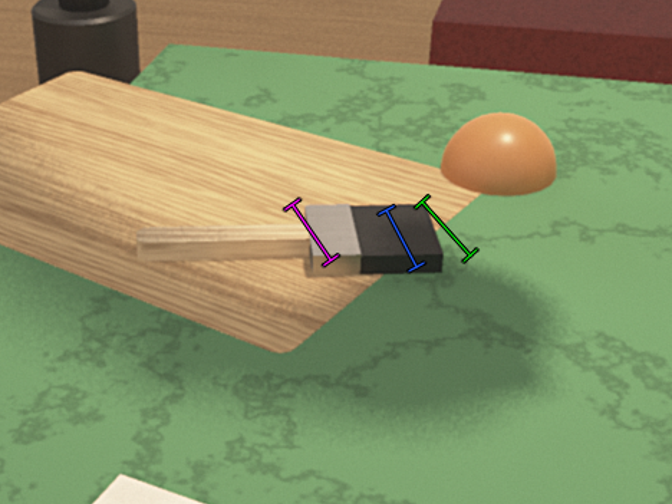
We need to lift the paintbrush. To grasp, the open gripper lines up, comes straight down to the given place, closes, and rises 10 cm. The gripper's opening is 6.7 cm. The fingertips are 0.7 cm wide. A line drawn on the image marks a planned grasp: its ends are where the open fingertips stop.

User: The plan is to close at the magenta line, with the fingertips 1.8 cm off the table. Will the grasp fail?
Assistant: Yes
